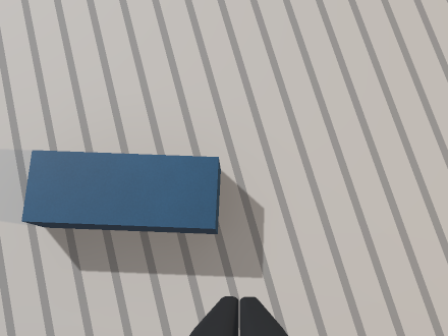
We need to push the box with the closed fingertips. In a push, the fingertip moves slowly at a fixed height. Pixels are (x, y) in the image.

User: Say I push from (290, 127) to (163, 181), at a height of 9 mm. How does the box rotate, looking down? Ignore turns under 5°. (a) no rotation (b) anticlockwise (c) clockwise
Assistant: c
